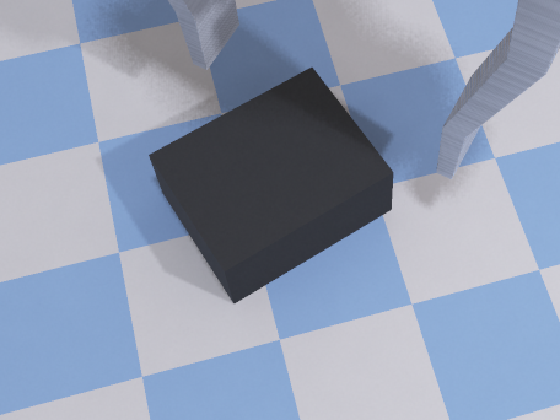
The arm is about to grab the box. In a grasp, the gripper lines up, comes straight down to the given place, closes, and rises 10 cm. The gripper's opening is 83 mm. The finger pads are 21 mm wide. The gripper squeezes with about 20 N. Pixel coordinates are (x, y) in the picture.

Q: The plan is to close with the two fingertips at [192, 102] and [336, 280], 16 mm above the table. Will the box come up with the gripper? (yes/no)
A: yes
